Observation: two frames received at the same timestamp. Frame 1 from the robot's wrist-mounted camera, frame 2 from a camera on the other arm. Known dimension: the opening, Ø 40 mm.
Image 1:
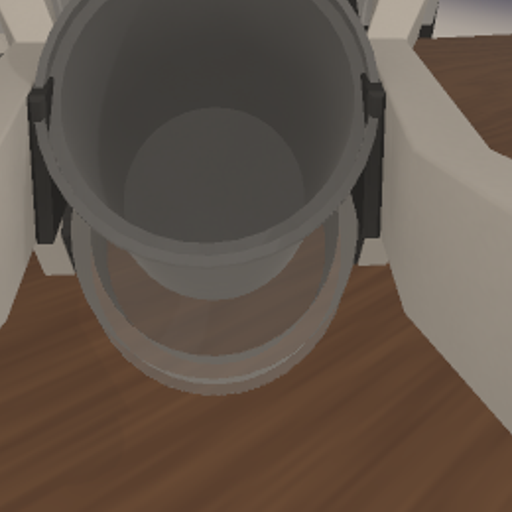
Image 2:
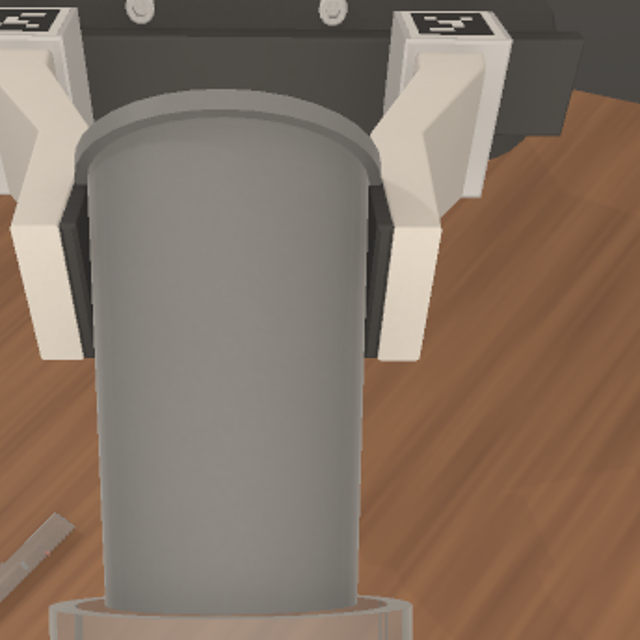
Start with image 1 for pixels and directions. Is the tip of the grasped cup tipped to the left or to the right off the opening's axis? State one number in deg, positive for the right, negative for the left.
0
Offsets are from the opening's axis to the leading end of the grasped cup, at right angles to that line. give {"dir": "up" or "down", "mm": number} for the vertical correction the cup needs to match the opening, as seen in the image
{"dir": "down", "mm": 3.3}
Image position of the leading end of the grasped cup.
[214, 196]
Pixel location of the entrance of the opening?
[214, 217]
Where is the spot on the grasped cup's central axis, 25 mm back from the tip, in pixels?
[212, 154]
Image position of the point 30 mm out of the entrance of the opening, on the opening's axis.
[211, 169]
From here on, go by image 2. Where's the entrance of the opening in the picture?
[232, 602]
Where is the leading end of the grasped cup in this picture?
[232, 603]
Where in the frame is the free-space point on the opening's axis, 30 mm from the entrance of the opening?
[231, 370]
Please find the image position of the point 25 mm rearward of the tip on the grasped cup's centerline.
[230, 403]
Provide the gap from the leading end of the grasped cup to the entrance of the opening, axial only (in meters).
0.0002
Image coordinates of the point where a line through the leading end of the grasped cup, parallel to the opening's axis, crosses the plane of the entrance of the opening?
[232, 604]
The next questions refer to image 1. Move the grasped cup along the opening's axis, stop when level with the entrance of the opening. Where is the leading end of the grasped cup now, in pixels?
[214, 196]
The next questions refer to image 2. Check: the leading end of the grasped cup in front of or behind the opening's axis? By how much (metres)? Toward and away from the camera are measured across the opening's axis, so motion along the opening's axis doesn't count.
0.0033 m in front
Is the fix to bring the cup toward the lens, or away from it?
Away from the lens, 3.3 mm.
